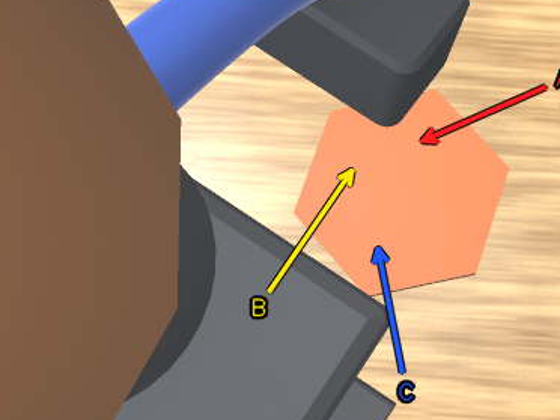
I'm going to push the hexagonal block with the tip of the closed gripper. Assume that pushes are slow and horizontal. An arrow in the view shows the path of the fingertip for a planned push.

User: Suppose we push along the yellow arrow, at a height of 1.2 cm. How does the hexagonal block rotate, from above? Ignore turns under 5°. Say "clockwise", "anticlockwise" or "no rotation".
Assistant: clockwise
